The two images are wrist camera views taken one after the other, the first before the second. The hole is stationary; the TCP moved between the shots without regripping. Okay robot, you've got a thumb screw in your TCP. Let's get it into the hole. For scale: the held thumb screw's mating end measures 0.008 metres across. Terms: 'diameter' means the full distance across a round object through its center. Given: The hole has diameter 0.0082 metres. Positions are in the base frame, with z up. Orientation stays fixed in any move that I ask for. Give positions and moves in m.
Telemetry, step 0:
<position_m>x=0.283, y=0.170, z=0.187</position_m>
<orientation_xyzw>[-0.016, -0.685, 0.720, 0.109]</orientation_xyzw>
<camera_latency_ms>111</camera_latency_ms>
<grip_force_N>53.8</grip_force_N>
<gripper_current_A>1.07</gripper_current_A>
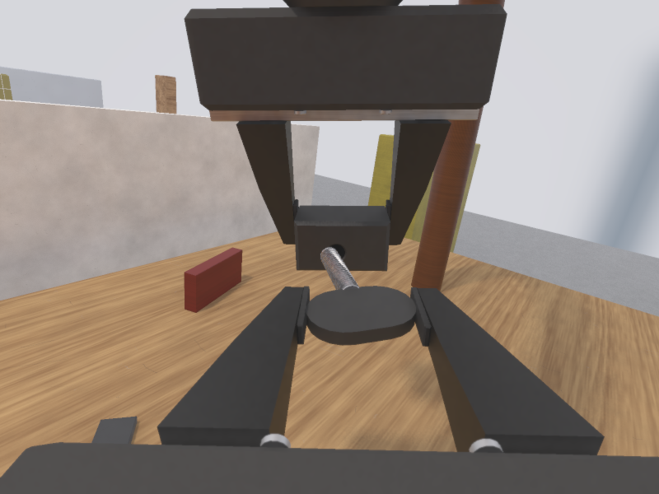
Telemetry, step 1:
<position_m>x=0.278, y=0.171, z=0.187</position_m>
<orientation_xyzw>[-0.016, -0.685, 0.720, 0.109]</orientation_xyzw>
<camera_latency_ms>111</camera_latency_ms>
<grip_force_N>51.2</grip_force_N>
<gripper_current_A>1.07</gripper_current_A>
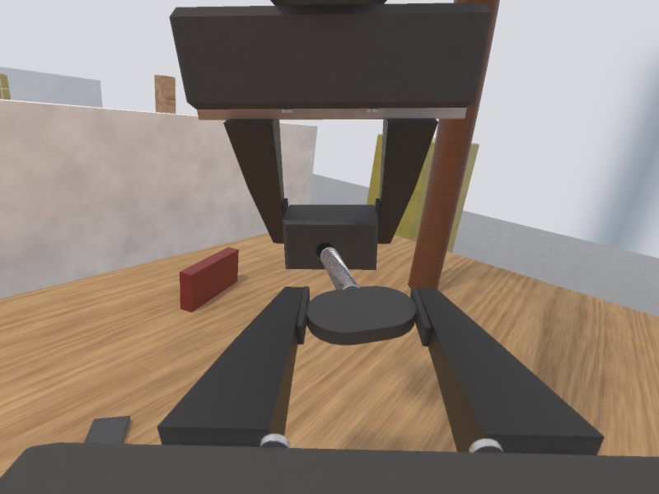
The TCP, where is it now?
x=0.278, y=0.171, z=0.187
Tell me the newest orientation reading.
[-0.016, -0.685, 0.720, 0.109]
